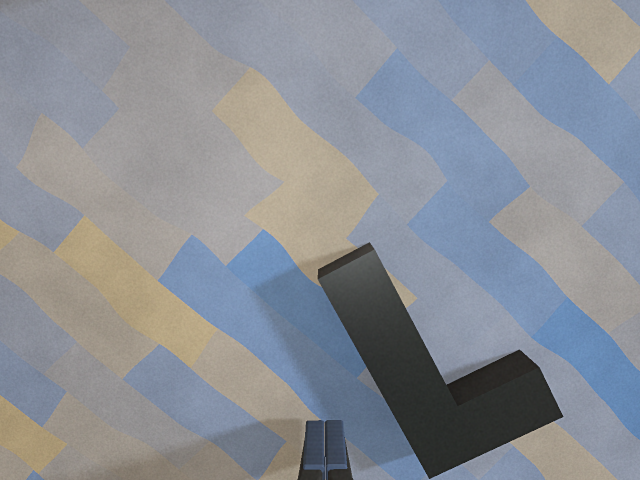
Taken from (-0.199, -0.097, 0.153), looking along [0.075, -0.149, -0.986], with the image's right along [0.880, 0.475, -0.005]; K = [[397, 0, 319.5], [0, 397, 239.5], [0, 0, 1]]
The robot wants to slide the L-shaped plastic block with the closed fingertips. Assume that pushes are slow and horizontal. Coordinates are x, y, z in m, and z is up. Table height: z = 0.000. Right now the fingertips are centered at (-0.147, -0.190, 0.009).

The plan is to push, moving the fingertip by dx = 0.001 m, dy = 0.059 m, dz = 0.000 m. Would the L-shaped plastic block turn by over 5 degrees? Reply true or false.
true

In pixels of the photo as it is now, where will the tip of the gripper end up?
(400, 321)

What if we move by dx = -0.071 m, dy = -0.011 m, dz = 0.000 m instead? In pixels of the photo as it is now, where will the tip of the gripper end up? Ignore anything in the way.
(153, 388)
